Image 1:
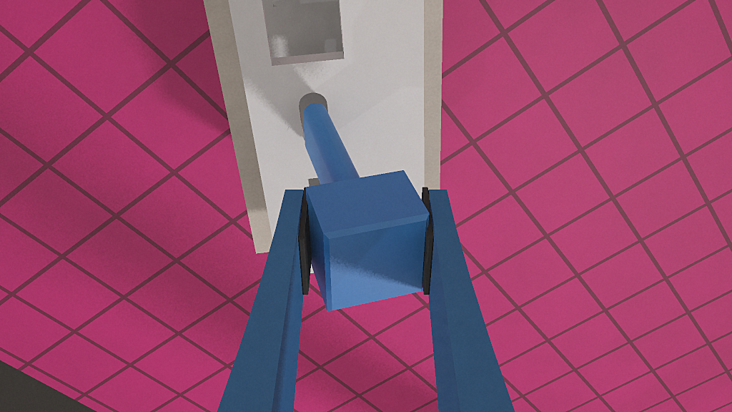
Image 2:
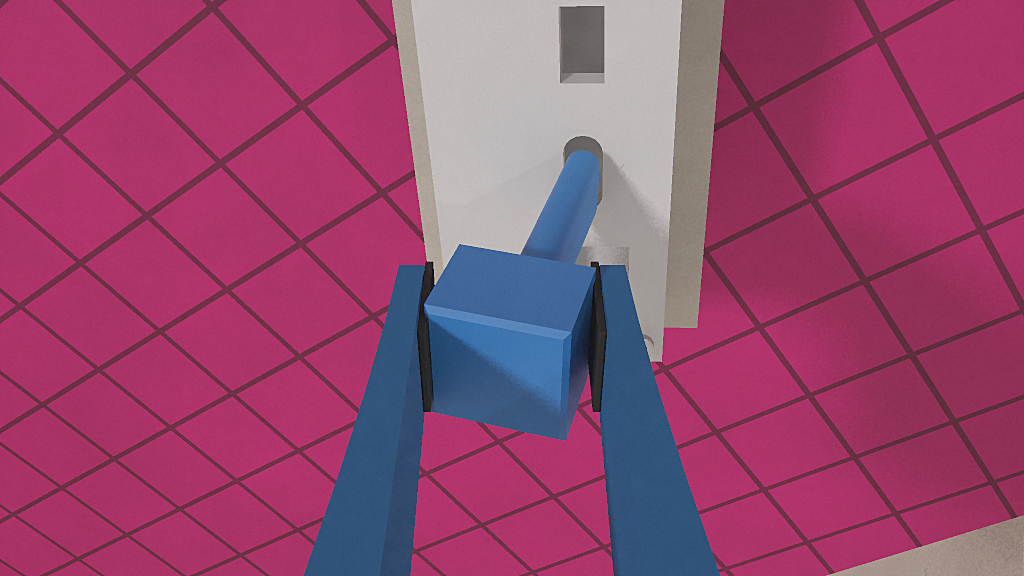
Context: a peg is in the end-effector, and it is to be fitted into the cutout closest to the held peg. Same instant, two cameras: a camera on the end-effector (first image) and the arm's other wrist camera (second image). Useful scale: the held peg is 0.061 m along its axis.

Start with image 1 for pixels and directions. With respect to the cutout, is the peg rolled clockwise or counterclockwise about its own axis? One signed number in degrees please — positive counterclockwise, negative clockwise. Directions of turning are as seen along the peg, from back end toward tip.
-3
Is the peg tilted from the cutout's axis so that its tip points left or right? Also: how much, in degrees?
11° left
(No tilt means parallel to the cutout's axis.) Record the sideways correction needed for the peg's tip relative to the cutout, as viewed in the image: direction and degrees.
Right, 11°
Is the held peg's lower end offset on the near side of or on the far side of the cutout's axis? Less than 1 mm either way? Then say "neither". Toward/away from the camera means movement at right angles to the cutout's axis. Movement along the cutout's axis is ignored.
neither
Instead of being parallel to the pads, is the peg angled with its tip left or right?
Left
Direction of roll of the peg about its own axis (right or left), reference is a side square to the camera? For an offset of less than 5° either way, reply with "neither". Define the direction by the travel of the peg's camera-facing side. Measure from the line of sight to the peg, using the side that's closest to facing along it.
Right
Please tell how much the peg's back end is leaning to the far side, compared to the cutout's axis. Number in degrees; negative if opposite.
0
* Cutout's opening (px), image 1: (314, 120)
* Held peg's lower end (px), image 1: (315, 128)
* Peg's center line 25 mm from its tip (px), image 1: (337, 176)
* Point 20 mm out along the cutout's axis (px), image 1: (318, 157)
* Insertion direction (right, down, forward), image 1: [-0.10, -0.61, 0.78]
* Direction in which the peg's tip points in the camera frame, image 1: [-0.28, -0.59, 0.75]
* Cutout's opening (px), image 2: (583, 174)
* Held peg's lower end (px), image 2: (582, 186)
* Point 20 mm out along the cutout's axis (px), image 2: (578, 226)
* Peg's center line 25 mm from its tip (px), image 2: (552, 252)
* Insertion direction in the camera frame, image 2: [0.10, -0.61, 0.78]
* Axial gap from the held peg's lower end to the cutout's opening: 5 mm
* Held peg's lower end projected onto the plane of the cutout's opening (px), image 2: (583, 174)
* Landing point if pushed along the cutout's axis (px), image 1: (314, 120)
